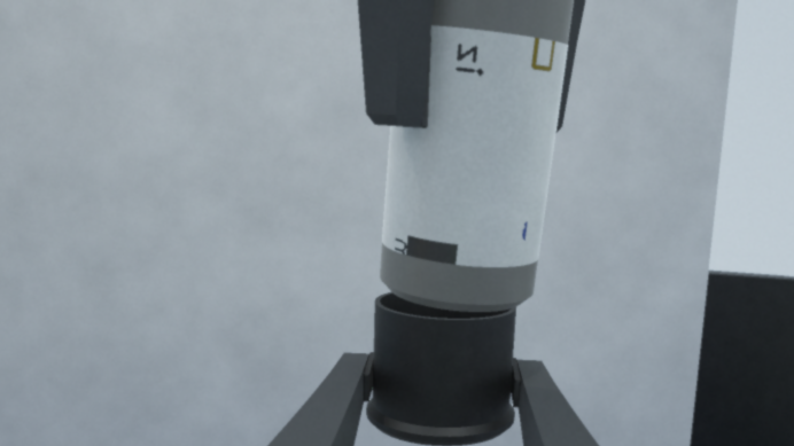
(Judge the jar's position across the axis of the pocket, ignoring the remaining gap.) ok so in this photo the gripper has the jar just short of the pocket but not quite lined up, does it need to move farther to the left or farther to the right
farther to the left
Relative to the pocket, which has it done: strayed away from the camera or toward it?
toward
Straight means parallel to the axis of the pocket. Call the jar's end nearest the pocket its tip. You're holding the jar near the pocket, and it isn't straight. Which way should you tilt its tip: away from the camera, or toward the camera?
toward
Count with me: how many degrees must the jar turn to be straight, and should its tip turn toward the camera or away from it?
3 degrees, toward the camera.
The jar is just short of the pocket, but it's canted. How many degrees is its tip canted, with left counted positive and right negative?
+3°
